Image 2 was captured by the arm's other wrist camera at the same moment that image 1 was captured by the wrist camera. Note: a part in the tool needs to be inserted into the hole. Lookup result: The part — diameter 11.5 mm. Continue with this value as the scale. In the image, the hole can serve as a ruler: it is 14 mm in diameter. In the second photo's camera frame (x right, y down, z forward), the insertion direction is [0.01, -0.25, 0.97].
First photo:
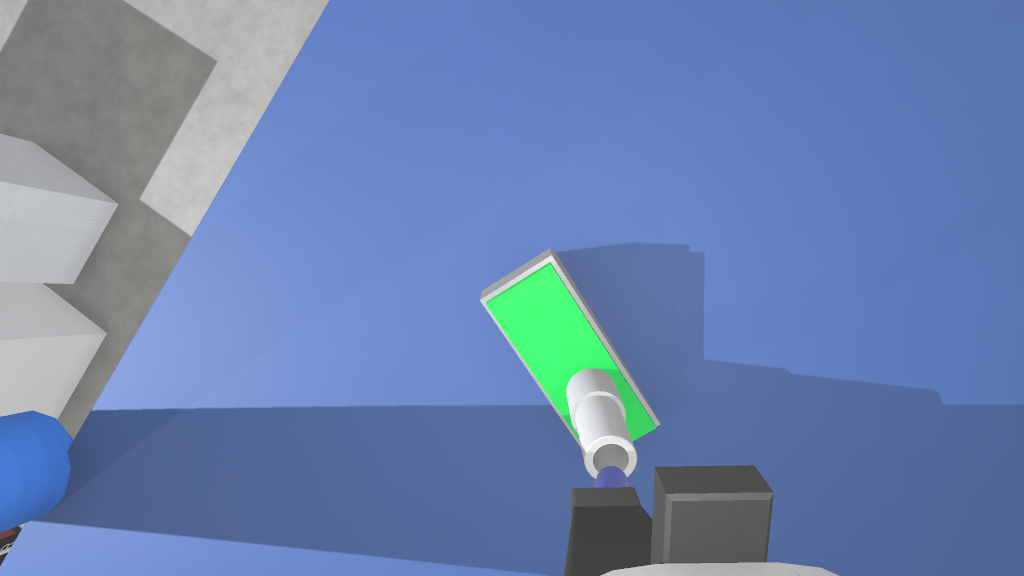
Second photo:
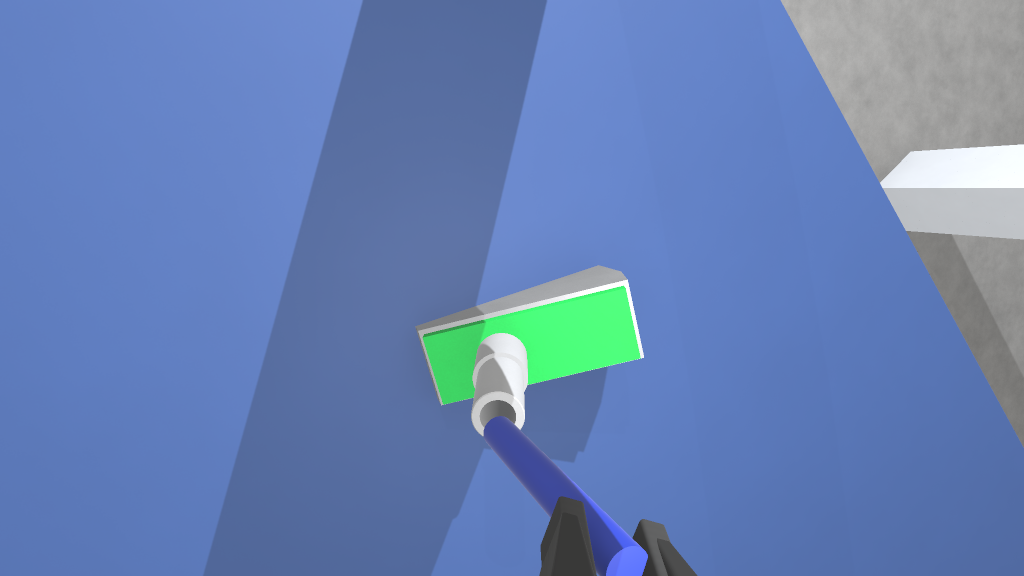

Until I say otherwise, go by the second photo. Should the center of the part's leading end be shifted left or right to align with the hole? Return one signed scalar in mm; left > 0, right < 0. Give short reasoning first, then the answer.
Tip at (498, 431), hole at (497, 416)
Gap along the axis ≈ 15.0 mm
Pushed straight in, it lands at (499, 412)
Its miss has a component of 1.3 px right
Scale that way ≈ 2.61 px/mm
Offset = 1.3 / 2.61 = 0.5 mm
Answer: 0.5

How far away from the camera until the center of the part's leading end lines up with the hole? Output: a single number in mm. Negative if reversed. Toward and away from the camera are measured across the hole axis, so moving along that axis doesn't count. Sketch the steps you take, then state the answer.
The second photo: tip at (498, 431), hole at (497, 416)
The first photo: tip at (611, 481), hole at (610, 460)
Let g be the gap along the axis, d the offset away from the second photo's camera, and s the offset to the right in the second photo
s ≈ 0.5 mm
In the second photo it looks 5.1 mm out along the axis: 0.45 g + 0.89 d = 5.1
In the first photo it looks 7.5 mm out along the axis: 0.53 g + 0.02 d - 0.85 s = 7.5
Solving: g = 15.0 mm, d = -1.9 mm
Answer: 1.9

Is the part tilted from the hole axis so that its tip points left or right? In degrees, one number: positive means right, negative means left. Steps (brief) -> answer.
Tip at (498, 431)
50 mm back along its center line: (561, 498)
If it were straight, that would be at (493, 519)
The difference has a component of 67.5 px right
At about 3.6 px/mm, that's 67.5 / 3.6 = 18.8 mm
Its rear end leans asin(18.8 / 50) = 22° that way, so its tip points left
Answer: -22

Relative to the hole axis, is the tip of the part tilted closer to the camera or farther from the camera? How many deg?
6 degrees farther
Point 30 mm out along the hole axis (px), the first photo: (624, 507)
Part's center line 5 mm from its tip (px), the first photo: (611, 485)
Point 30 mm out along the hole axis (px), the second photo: (495, 458)
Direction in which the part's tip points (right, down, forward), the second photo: [-0.37, -0.15, 0.91]
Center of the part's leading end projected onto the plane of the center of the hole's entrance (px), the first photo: (605, 460)
